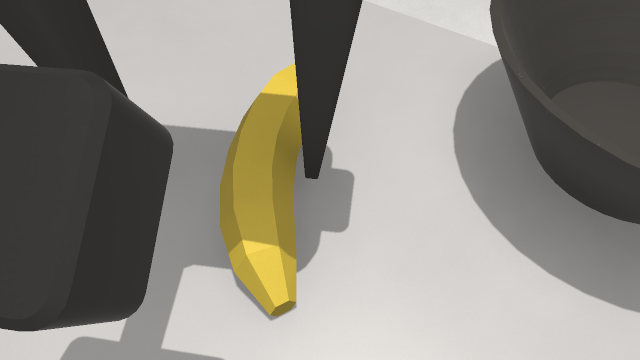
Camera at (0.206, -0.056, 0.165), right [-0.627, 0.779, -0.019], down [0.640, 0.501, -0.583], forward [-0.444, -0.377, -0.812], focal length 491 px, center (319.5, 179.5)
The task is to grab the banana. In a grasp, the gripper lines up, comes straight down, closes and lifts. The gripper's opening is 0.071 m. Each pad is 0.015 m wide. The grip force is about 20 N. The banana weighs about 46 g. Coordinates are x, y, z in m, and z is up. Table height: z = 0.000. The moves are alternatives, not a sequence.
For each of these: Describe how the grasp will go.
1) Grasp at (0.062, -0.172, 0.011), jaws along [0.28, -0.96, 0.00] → The fingers miss it, and close on air.
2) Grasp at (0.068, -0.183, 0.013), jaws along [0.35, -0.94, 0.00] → The fingers miss it, and close on air.
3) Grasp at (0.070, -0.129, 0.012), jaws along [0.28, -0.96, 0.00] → A finger hits the bowl on the way in.
